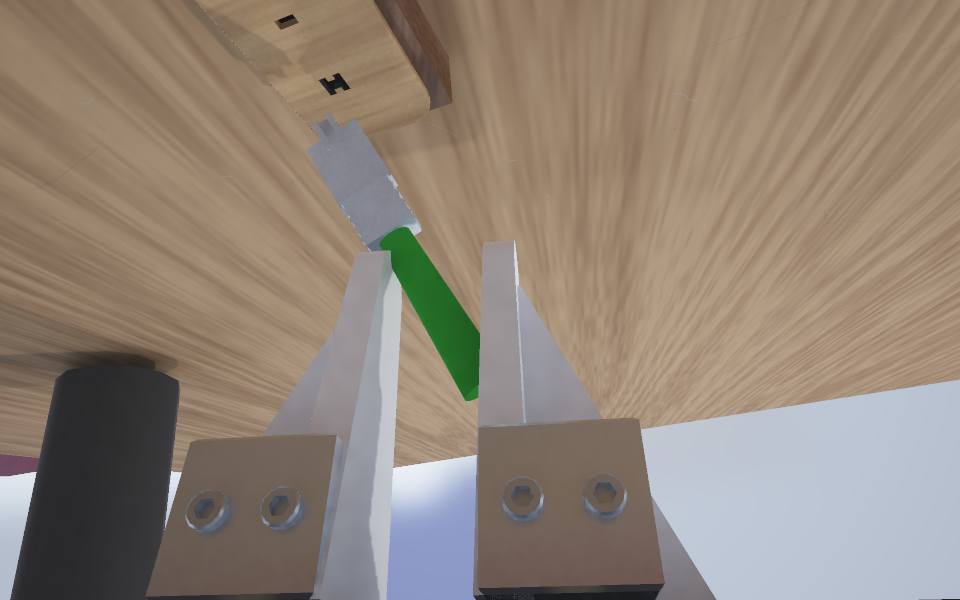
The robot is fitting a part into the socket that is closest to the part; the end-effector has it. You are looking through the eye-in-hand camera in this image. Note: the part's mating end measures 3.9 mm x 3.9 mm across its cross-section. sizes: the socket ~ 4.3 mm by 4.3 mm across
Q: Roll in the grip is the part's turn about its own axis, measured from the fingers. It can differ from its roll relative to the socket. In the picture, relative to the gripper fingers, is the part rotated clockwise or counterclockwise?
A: It's rotated counterclockwise.

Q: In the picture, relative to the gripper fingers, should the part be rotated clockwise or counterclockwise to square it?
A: It should be rotated clockwise.

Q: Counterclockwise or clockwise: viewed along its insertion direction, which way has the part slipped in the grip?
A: It has slipped counterclockwise in the grip.

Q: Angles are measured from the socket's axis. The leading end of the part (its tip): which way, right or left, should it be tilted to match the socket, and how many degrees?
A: Right, 22°

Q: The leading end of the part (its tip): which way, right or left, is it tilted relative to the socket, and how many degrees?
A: Left, 22°

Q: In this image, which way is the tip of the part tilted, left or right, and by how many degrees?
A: Left, 22 degrees

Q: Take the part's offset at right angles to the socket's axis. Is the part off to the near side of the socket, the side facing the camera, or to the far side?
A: far

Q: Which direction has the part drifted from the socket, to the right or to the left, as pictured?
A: It has drifted to the left.

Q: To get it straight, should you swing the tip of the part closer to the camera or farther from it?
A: closer

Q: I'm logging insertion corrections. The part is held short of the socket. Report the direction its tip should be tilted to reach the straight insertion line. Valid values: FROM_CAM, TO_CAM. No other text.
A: TO_CAM
